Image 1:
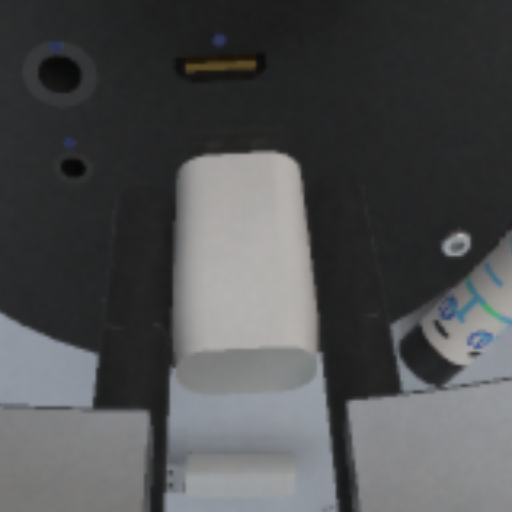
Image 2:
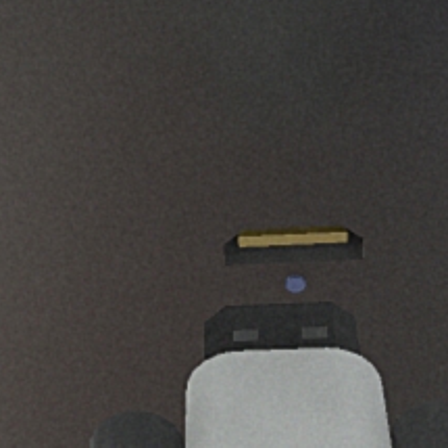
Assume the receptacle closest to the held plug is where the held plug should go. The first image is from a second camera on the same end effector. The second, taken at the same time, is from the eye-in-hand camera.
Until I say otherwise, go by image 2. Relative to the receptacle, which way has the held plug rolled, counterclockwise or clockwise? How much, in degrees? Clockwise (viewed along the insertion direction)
0.0°
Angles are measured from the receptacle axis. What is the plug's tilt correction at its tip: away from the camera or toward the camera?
The tip needs 7.4° toward the camera.
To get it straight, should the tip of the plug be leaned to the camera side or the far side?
Lean it 7.4° to the camera side.
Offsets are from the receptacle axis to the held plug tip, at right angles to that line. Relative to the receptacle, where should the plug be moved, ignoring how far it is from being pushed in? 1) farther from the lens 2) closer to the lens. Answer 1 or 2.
1
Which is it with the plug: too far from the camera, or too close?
Too close to the camera, 4.2 mm.
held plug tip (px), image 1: (236, 136)
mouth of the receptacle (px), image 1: (221, 68)
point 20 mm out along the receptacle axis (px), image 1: (222, 137)
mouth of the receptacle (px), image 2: (293, 245)
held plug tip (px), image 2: (279, 321)
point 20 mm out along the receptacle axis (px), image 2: (307, 409)
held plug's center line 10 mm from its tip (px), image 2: (284, 401)
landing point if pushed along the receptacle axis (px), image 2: (272, 215)
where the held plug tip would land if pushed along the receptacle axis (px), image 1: (234, 90)
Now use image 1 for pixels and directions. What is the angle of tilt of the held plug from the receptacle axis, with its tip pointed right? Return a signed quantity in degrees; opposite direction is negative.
-0.3
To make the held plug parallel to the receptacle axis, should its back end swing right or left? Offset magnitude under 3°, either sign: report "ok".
ok
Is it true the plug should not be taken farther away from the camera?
Yes
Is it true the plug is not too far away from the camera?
No
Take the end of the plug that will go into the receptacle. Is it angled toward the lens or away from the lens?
Toward the lens
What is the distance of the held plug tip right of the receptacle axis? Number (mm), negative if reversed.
2.0
